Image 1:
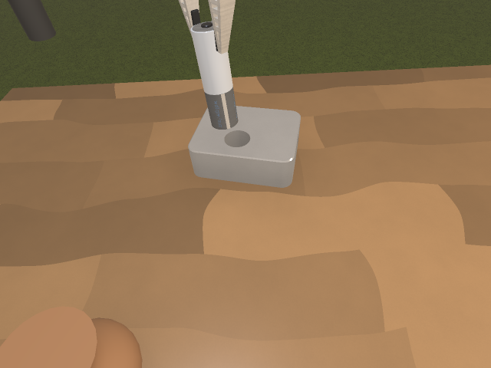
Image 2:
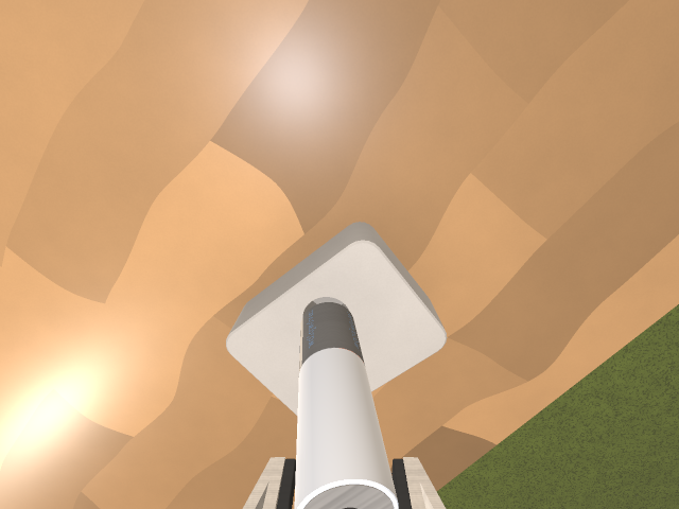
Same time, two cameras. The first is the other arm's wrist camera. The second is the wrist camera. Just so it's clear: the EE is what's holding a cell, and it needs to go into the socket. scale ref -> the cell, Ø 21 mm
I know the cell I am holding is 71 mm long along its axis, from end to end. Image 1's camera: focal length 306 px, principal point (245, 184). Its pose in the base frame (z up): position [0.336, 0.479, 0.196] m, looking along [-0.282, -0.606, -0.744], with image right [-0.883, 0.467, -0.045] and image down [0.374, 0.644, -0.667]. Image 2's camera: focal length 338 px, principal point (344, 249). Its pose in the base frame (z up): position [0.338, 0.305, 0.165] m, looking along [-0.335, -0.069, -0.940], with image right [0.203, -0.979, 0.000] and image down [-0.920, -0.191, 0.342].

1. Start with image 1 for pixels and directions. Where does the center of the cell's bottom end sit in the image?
(224, 122)
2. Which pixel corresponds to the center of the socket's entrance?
(237, 138)
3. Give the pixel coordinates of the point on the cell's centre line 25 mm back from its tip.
(219, 92)
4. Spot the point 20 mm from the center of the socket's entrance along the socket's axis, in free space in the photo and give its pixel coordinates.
(235, 118)
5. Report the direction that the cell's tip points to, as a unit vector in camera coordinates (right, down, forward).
[0.11, 0.72, 0.69]
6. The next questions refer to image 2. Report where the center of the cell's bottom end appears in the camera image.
(327, 325)
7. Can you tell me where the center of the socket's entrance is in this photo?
(326, 318)
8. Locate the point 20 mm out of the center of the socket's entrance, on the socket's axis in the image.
(324, 344)
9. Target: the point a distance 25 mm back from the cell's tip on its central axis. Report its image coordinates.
(332, 367)
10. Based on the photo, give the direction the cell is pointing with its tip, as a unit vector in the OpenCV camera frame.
[-0.10, -0.34, 0.94]
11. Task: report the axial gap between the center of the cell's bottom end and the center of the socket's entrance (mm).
20.7 mm
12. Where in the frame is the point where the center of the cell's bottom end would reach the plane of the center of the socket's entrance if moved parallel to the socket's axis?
(329, 300)
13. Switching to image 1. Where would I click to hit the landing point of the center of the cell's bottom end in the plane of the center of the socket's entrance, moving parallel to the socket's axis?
(227, 142)
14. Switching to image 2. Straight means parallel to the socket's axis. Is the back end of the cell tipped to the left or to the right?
right
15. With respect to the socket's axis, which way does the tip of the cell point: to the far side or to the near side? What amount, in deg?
far side, 0.8 deg
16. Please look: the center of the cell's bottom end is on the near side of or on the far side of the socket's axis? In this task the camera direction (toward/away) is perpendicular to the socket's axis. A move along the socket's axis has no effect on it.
near side
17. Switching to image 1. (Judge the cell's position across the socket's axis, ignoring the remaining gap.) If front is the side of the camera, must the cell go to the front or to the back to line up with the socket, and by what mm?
To the back, 4.0 mm.
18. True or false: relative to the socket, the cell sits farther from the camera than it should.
False
